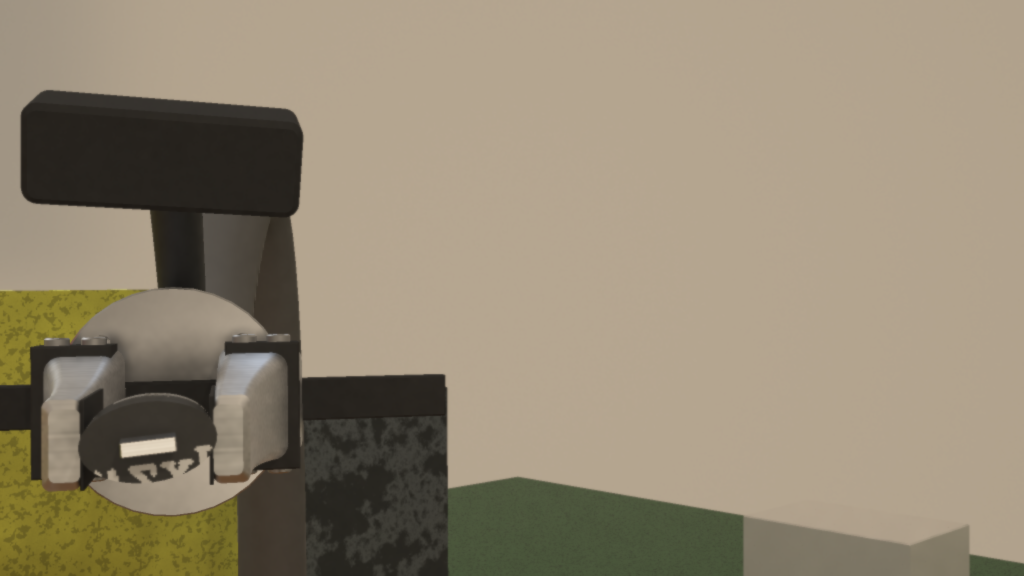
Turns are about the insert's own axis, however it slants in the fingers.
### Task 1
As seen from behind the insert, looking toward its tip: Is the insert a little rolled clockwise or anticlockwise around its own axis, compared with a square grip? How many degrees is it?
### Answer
clockwise, 5°
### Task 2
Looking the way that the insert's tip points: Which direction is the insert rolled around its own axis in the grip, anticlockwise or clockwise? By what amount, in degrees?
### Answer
clockwise, 5°
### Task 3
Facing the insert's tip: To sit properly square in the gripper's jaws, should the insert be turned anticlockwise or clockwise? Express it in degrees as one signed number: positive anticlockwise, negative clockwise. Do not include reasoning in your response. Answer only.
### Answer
-5
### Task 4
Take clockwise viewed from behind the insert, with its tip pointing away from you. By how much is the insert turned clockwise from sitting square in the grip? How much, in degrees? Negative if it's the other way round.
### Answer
5
